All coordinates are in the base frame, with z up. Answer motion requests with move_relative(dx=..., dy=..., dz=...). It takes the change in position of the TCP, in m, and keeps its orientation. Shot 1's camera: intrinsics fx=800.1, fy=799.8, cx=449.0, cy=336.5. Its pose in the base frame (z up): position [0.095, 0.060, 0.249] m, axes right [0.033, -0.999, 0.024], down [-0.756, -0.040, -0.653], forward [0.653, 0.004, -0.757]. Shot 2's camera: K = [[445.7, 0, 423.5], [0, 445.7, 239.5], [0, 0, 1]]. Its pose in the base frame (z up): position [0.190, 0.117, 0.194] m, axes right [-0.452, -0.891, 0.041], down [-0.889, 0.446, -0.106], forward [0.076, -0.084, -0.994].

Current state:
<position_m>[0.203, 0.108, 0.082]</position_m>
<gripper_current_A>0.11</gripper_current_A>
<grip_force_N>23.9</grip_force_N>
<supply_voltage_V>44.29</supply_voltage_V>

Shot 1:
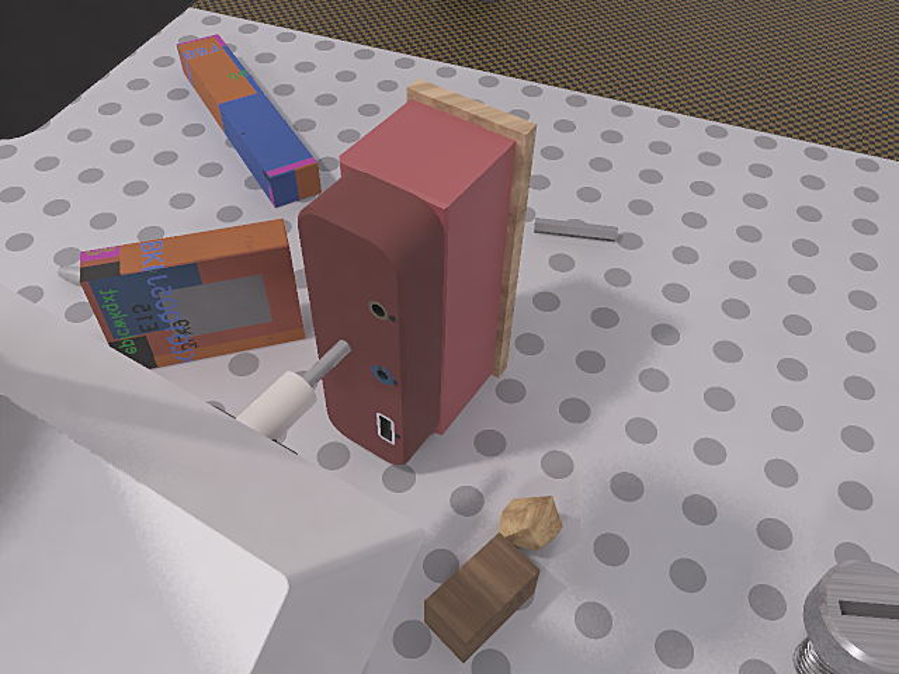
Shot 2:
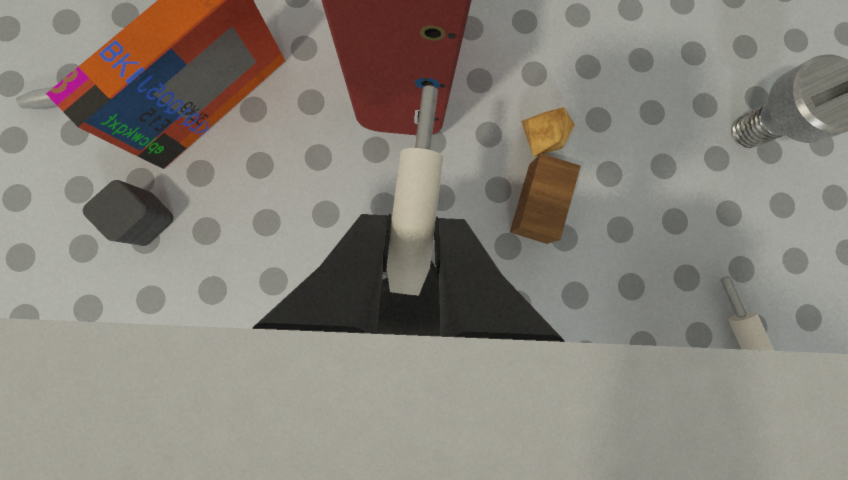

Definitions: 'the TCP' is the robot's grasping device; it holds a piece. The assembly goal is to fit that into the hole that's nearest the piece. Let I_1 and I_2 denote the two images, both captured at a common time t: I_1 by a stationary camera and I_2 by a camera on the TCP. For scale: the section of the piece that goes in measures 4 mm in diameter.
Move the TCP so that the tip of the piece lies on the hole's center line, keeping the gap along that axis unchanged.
move_relative(dx=0.000, dy=0.000, dz=0.000)
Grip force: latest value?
23.9 N
